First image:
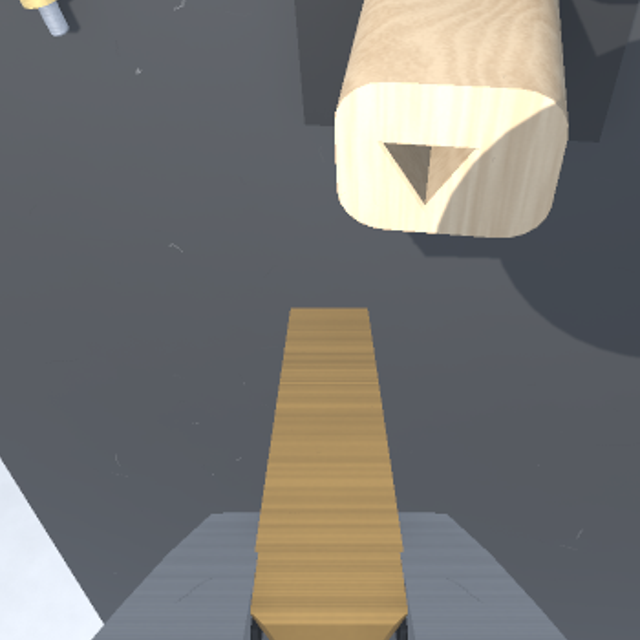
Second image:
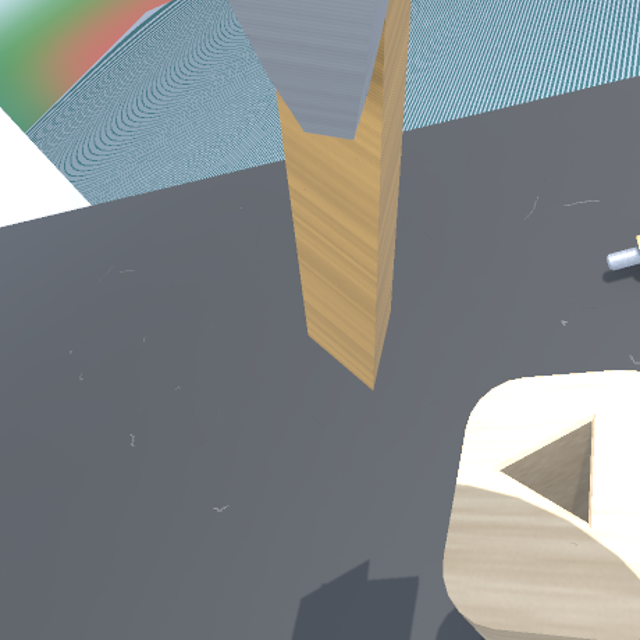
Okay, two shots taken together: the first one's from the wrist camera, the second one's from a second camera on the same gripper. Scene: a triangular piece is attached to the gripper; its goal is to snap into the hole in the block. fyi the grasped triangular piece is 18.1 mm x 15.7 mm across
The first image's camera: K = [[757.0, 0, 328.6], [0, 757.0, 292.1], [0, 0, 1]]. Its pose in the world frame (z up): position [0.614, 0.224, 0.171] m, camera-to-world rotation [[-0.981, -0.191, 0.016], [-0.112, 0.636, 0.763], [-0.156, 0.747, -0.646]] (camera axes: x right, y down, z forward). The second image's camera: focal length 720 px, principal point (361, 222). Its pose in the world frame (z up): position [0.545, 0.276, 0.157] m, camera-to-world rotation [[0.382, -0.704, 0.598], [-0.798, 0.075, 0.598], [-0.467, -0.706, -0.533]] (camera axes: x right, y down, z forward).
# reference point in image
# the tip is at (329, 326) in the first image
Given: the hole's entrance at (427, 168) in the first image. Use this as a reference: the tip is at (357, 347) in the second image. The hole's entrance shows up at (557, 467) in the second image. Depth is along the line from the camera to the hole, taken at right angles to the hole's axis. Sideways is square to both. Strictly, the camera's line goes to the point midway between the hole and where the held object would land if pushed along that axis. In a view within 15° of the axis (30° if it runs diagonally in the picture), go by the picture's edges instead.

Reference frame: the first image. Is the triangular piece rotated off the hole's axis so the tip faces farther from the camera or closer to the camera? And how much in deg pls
Farther, 32 degrees
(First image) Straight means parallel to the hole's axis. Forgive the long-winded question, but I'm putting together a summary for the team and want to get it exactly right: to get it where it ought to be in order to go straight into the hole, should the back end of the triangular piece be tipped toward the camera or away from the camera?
Away
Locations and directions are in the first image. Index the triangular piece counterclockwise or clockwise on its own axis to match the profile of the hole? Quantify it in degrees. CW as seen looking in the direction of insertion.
0 degrees
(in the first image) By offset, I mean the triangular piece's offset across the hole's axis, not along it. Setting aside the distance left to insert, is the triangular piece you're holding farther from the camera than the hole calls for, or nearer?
Farther
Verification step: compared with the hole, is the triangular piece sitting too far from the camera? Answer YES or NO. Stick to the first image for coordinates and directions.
YES
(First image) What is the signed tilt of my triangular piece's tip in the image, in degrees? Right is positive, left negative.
-6°
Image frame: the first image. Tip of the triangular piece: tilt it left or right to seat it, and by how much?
Right by 6°
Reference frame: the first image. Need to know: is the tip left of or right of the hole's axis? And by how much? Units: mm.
Left, 16 mm
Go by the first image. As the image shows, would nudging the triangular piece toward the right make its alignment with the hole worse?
No
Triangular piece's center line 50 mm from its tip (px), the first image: (329, 426)
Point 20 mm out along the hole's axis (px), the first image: (419, 236)
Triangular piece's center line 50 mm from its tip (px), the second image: (355, 200)
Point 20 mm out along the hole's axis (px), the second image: (516, 400)
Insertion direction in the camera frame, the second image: [0.47, 0.71, 0.53]
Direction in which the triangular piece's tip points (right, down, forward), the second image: [0.00, 0.58, 0.81]
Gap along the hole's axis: 13 mm
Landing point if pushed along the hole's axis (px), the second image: (385, 384)
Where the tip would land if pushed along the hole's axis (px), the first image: (337, 285)
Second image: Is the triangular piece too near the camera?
No
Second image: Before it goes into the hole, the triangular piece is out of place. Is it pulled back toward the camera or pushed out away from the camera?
Pushed out
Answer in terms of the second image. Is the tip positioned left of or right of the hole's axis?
Left
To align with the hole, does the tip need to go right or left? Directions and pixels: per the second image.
Right
